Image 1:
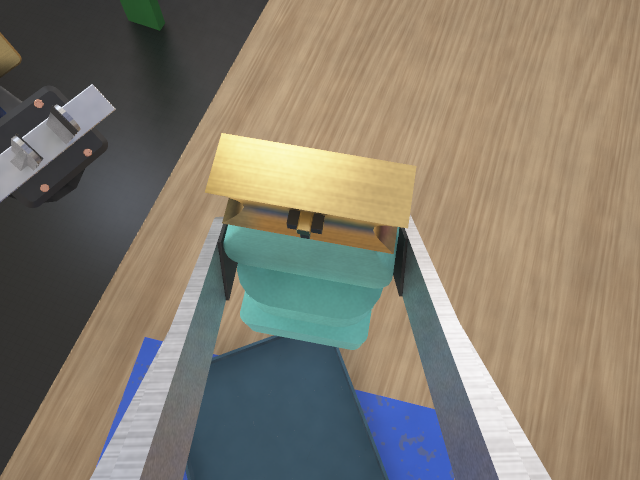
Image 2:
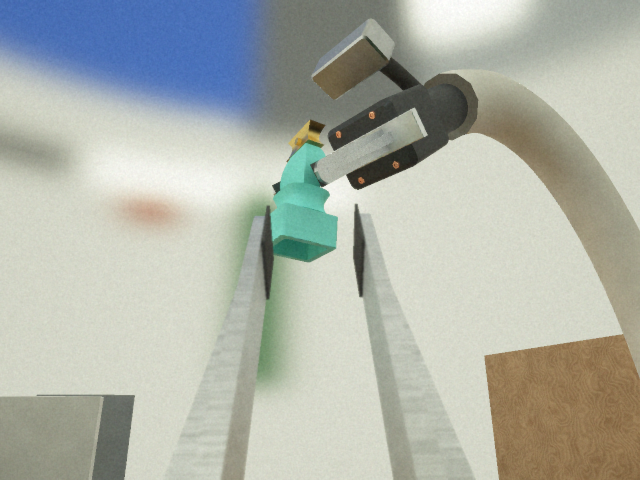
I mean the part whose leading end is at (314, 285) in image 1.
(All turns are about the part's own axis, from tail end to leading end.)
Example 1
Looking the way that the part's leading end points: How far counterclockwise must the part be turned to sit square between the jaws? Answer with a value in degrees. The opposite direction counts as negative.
12
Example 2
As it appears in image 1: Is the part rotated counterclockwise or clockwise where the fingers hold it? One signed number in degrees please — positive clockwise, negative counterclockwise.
12
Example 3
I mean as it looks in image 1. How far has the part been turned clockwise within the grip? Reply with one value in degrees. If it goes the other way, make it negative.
12
